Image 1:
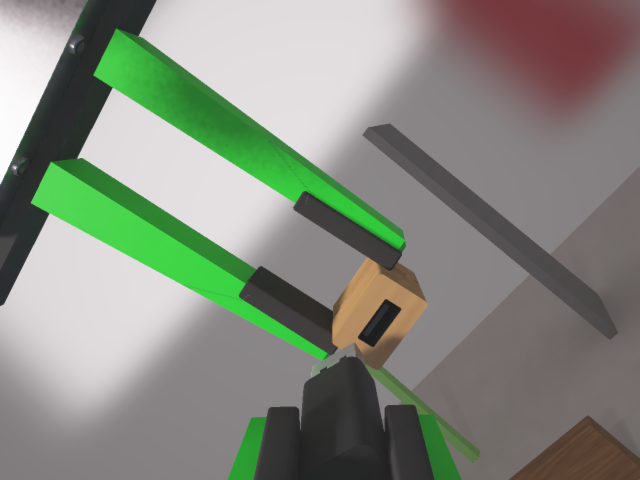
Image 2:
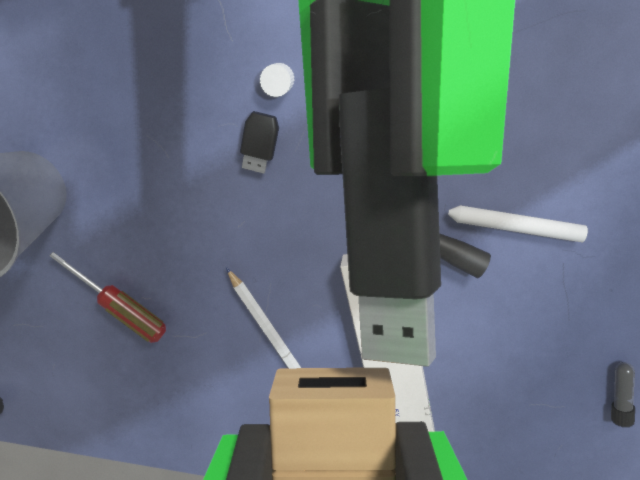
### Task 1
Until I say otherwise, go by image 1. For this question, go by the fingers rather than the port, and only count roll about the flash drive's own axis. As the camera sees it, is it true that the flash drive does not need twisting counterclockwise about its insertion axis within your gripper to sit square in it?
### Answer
Yes
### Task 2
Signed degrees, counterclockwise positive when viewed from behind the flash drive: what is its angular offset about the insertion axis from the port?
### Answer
-25
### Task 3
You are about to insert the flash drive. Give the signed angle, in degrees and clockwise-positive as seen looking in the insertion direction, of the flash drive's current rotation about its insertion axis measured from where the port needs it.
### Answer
+25°
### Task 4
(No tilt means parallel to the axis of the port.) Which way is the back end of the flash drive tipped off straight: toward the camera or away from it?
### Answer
The back end is tipped toward the camera.
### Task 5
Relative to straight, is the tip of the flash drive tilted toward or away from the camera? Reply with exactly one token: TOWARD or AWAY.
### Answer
AWAY
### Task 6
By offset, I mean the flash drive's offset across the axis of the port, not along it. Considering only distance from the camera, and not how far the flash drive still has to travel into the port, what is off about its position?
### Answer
It is too far from the camera
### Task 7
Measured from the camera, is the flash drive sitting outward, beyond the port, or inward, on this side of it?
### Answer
Outward
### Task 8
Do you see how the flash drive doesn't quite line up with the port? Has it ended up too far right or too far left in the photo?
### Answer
It's ended up too far left.
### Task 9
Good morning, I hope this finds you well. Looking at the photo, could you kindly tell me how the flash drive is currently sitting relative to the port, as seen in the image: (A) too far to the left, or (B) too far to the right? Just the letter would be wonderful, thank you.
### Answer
A
